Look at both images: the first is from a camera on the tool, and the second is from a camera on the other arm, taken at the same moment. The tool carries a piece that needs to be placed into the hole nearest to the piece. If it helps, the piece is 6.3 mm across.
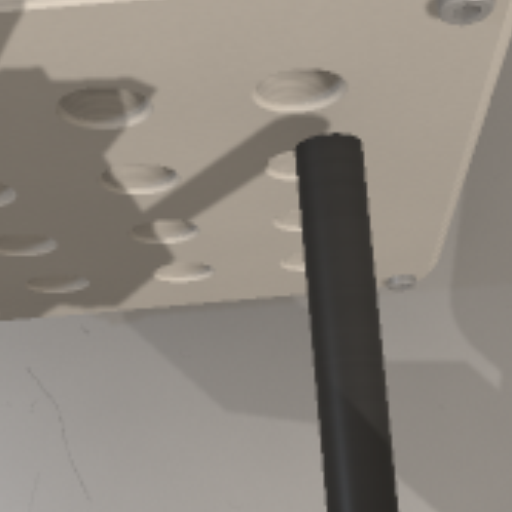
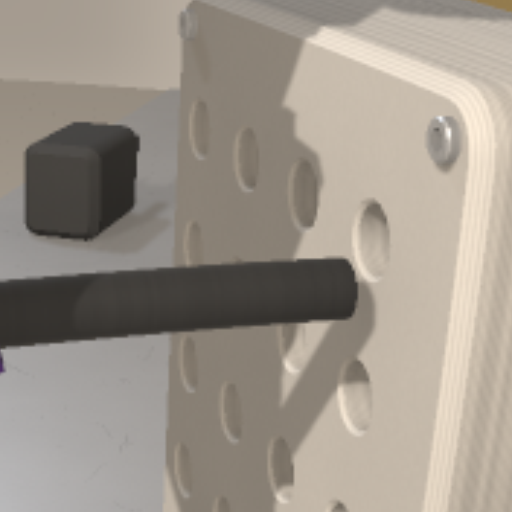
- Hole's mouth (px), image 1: [299, 91]
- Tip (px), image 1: [328, 147]
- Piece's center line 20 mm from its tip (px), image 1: [348, 357]
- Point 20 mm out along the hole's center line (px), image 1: [318, 307]
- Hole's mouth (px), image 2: [370, 240]
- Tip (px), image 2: [343, 288]
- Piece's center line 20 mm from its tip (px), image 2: [154, 301]
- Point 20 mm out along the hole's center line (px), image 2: [185, 250]
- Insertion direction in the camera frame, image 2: [0.95, -0.14, 0.30]
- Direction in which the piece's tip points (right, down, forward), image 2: [0.95, -0.14, 0.30]
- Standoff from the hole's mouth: 3.7 mm
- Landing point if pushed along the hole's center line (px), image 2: [376, 286]
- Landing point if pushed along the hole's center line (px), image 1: [325, 109]

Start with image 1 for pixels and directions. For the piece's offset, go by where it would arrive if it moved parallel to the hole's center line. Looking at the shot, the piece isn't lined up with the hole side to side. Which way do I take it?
Left
